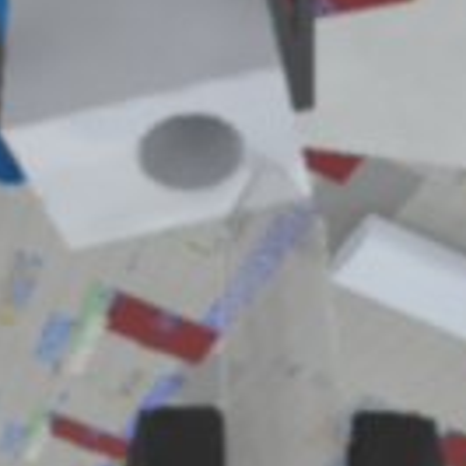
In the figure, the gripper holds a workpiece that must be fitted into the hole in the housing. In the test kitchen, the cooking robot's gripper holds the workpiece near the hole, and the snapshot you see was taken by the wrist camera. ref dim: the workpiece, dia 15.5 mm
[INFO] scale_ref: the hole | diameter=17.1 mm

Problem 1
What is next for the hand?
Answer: Tilt the workpiece's tail end 5° right, pivoting on its tip. Shift the workpiece 12.0 mm left and 2.4 mm towards the camera. Then push it straight in.
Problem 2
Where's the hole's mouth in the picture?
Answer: (192, 155)
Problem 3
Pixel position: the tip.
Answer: (269, 167)
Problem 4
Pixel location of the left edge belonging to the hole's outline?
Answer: (138, 163)
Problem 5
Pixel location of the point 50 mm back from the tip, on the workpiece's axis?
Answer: (284, 447)
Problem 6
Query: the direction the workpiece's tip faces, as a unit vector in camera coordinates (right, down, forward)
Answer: [-0.05, -0.78, 0.63]
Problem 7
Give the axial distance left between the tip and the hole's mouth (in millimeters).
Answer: 2.7 mm
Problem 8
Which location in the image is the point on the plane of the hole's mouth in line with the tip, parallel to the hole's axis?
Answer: (267, 155)
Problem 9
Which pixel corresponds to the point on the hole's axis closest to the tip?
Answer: (193, 167)
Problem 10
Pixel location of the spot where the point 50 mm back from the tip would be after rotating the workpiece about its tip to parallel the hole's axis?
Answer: (321, 447)
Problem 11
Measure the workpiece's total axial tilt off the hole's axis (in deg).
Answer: 5°
